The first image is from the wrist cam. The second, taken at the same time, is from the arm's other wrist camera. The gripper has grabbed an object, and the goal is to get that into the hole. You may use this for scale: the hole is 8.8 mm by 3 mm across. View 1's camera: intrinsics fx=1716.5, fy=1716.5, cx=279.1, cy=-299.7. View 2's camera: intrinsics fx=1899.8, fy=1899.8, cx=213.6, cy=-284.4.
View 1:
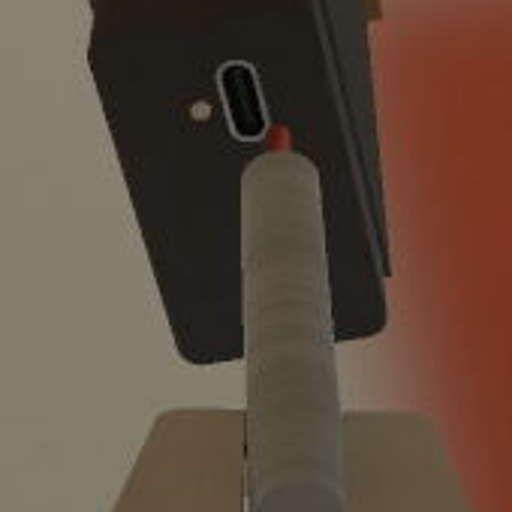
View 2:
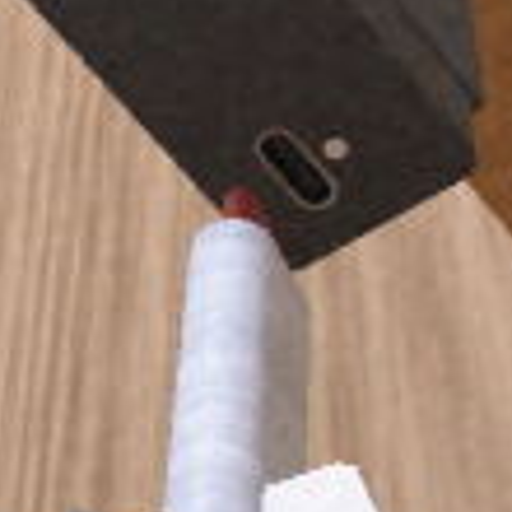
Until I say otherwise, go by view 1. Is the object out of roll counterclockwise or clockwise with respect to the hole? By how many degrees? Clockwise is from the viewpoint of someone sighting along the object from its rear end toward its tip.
12.4 deg clockwise

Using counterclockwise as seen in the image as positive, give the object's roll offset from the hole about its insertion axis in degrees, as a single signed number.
-12.4

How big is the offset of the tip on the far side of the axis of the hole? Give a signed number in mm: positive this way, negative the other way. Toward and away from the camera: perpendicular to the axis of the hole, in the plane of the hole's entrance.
1

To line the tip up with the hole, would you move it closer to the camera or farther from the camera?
closer
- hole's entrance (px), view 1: (243, 101)
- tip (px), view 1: (276, 159)
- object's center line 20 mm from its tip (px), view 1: (285, 309)
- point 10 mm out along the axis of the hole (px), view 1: (242, 166)
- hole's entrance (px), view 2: (295, 169)
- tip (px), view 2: (254, 221)
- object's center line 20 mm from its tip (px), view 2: (243, 396)
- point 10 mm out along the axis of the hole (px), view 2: (296, 243)
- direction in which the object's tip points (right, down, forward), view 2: [0.06, -0.43, 0.90]
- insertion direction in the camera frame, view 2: [0.04, -0.41, 0.91]
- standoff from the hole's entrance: 7 mm
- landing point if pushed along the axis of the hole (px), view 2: (255, 168)
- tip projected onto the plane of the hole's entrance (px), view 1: (276, 112)
